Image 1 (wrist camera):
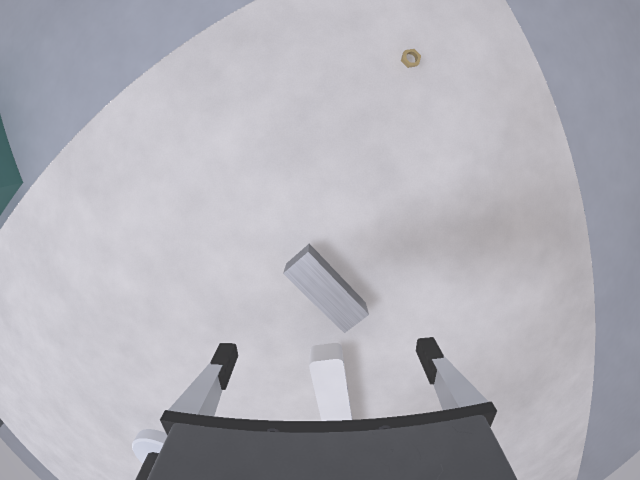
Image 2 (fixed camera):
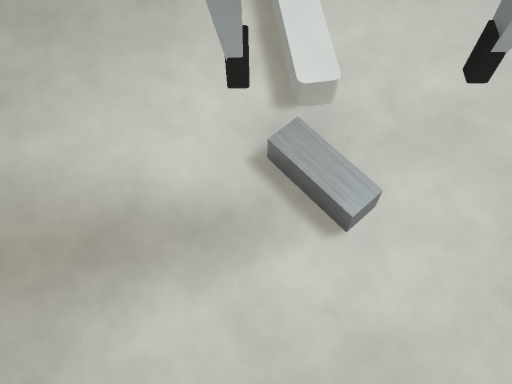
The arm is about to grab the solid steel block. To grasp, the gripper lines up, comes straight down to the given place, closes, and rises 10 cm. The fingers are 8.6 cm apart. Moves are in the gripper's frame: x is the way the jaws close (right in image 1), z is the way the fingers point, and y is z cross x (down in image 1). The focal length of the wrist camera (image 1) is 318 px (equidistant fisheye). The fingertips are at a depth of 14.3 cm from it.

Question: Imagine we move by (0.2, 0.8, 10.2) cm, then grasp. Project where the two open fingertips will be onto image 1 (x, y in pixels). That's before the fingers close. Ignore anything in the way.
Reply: (272, 282) and (382, 279)

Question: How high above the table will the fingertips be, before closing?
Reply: 0.8 cm

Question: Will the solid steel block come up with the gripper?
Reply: Yes.
